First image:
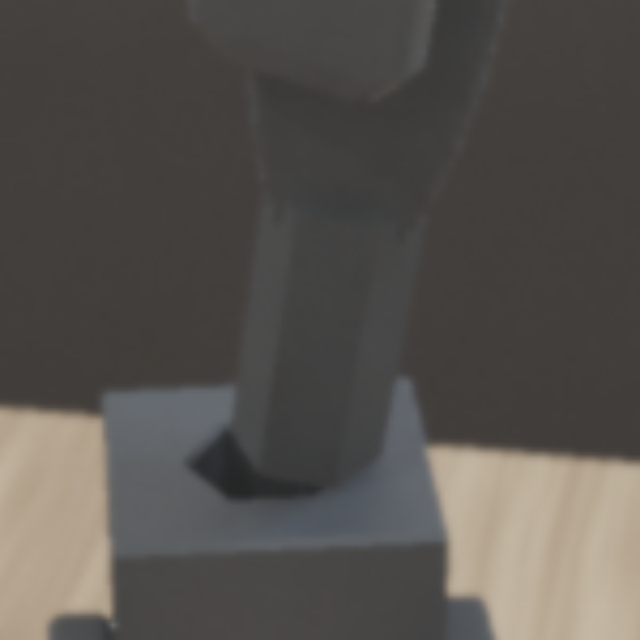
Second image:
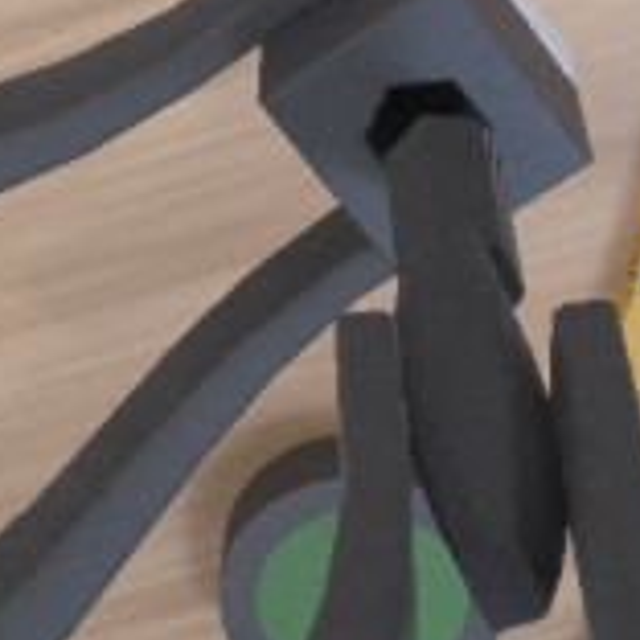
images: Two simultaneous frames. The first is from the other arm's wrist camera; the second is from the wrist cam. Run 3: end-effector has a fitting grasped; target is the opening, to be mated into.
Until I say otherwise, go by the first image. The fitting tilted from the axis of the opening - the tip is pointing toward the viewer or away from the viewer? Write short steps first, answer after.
If it were straight, the fitting would be seen about 58° from end-on
It's seen about 56° from end-on
Its tail end leans 58 - 56 = 2° toward the viewer, so its tip points away from the viewer
Answer: Away
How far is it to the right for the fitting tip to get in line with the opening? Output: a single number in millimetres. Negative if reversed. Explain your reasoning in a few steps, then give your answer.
Tip at (304, 447), opening at (266, 458)
Gap along the axis ≈ 0.7 mm
Pushed straight in, it lands at (304, 456)
Its miss has a component of 38.1 px to the right
Scale that way ≈ 17.67 px/mm
Offset = 38.1 / 17.67 = 2.2 mm
Answer: -2.2
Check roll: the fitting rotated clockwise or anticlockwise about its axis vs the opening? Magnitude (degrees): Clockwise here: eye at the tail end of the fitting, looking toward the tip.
13° clockwise
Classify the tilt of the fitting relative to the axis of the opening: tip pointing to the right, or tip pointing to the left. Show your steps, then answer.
Tip at (304, 447)
20 mm back along its center line: (356, 134)
If it were straight, that would be at (307, 125)
The difference has a component of 48.8 px to the right
At about 19.31 px/mm, that's 48.8 / 19.31 = 2.5 mm
Its tail end leans asin(2.5 / 20) = 7° that way, so its tip points to the left
Answer: Left
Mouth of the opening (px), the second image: (426, 133)
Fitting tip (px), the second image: (443, 159)
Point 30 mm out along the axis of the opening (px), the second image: (445, 327)
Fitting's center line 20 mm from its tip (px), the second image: (465, 317)
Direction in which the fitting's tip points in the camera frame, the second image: [0.02, -0.54, 0.84]
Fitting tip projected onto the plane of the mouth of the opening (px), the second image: (443, 155)
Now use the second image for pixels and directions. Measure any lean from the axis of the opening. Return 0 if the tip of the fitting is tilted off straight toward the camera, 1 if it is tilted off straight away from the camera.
0
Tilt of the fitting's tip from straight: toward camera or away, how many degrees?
Toward, 8°
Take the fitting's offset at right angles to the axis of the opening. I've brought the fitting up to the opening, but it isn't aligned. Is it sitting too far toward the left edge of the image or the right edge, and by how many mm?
The right edge, 1.1 mm
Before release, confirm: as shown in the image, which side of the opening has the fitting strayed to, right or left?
Right
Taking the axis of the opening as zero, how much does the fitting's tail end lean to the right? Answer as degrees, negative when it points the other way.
1
